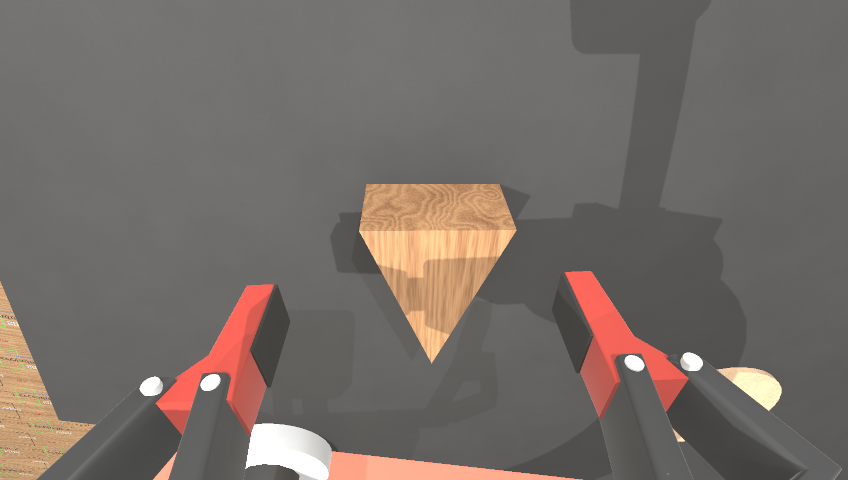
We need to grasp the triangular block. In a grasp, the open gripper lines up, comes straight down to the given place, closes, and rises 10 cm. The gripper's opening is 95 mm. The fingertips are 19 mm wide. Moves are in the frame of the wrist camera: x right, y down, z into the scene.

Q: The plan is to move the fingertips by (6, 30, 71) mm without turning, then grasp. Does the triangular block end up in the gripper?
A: Yes.

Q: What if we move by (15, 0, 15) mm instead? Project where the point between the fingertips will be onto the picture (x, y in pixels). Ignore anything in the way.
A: (459, 290)

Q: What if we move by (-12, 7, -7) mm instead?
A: (384, 323)

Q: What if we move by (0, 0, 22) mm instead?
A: (421, 289)

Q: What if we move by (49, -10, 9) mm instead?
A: (553, 267)
